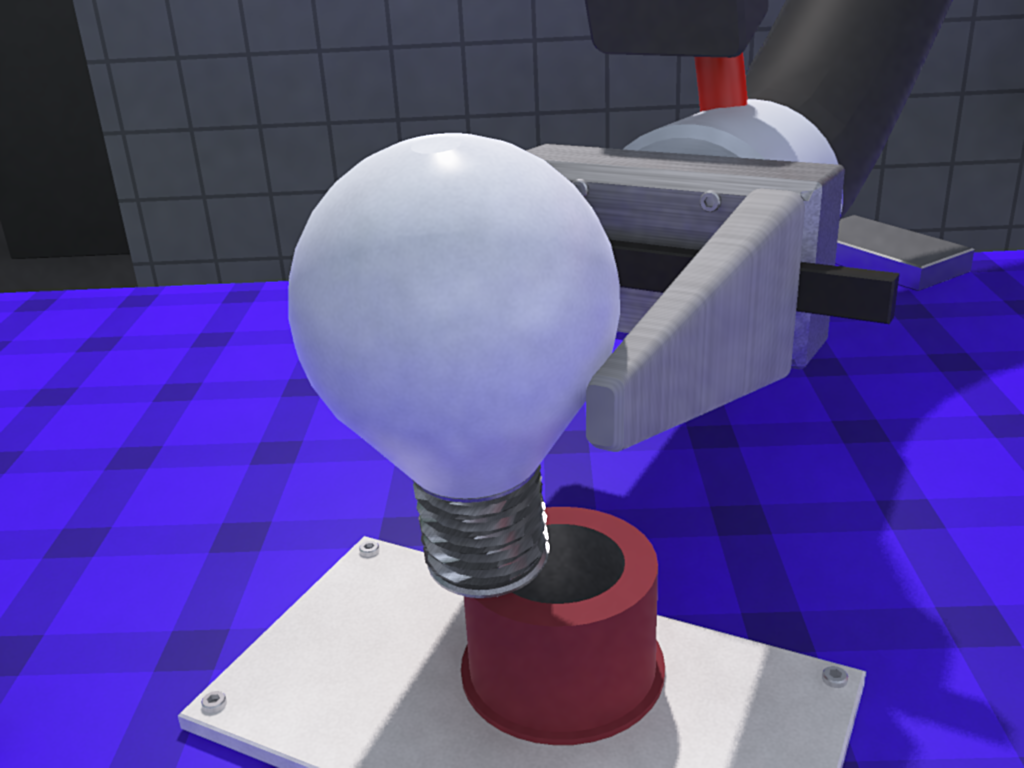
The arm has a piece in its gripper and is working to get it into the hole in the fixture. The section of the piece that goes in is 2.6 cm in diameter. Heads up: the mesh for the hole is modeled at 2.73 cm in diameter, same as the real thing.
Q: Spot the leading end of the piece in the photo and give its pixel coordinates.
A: (487, 557)
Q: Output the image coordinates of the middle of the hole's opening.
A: (558, 561)
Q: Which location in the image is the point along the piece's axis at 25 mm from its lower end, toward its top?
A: (475, 460)
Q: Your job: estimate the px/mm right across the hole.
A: 4.8
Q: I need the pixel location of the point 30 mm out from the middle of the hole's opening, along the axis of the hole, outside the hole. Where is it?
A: (554, 435)
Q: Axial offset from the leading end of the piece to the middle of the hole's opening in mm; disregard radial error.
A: 1.3 mm
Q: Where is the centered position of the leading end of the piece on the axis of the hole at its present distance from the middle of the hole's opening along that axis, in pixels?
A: (558, 556)
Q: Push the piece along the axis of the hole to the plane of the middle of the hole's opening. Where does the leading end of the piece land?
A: (487, 562)
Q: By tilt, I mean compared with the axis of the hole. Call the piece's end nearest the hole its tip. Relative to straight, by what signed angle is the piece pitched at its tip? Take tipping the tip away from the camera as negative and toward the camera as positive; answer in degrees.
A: -5°
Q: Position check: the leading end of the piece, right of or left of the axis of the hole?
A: Left
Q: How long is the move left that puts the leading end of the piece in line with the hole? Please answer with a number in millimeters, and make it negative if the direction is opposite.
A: -14.7
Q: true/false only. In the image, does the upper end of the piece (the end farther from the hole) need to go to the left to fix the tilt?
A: false
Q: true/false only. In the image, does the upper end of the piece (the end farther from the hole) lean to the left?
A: true
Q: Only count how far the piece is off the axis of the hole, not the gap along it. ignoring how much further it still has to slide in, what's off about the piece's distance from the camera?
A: it's too far
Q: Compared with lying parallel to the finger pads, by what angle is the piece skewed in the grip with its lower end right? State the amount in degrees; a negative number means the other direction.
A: -2
